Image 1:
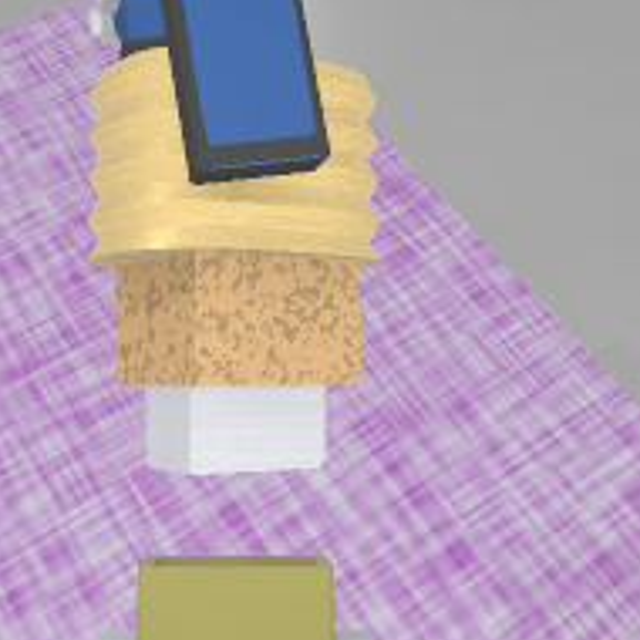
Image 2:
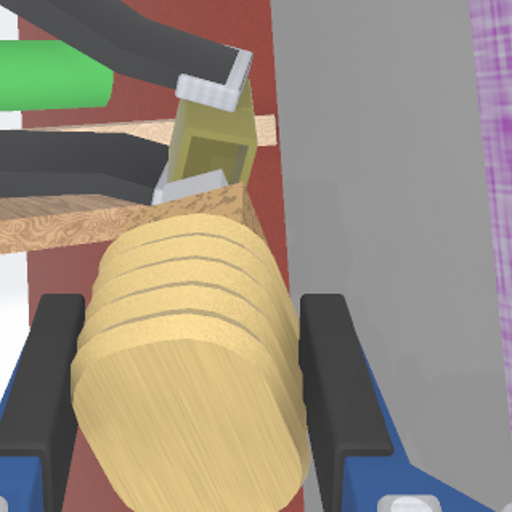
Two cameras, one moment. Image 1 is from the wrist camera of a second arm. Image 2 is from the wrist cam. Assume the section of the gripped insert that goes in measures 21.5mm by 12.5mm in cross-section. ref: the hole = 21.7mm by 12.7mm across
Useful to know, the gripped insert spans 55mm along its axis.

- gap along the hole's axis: 0.012 m
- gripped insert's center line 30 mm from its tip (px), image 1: (235, 252)

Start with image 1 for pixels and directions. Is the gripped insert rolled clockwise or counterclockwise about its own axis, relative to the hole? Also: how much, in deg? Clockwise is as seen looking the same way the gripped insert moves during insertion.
counterclockwise, 31°

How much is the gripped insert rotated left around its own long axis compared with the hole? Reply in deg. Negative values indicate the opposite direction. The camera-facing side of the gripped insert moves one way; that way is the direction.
-31
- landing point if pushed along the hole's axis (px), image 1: (235, 561)
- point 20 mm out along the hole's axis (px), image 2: (211, 239)
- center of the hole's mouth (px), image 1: (235, 561)

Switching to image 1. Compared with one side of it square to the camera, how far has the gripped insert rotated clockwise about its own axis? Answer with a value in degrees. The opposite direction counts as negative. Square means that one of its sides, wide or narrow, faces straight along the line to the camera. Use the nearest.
-31
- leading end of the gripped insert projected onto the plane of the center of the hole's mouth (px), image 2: (210, 181)

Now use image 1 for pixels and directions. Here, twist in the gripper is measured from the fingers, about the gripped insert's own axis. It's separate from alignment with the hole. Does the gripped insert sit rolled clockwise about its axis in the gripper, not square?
no
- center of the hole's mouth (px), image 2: (210, 181)
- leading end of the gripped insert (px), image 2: (211, 216)
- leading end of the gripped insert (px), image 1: (235, 467)
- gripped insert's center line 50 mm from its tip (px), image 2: (191, 412)
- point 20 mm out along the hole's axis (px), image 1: (235, 412)

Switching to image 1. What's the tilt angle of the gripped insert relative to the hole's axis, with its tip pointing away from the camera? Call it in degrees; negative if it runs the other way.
4
